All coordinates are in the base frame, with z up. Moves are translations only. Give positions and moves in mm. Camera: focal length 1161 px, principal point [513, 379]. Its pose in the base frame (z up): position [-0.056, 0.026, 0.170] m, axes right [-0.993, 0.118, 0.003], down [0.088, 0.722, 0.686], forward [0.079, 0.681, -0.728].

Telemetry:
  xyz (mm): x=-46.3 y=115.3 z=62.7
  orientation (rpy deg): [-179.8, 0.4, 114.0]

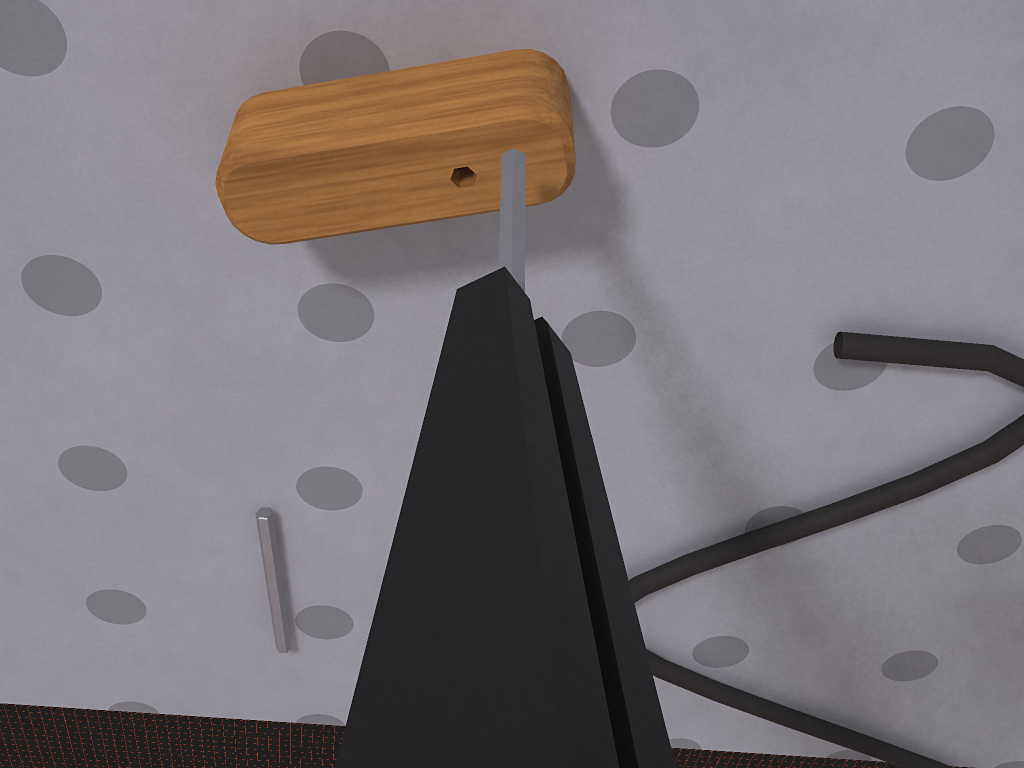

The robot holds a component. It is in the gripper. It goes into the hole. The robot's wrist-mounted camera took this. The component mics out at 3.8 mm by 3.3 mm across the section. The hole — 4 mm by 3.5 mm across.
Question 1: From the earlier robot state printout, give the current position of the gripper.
x=-46.3 y=115.3 z=62.7
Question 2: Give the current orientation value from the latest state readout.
[-179.8, 0.4, 114.0]
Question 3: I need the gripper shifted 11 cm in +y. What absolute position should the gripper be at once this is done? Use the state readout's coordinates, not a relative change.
x=-46.3 y=225.3 z=62.7
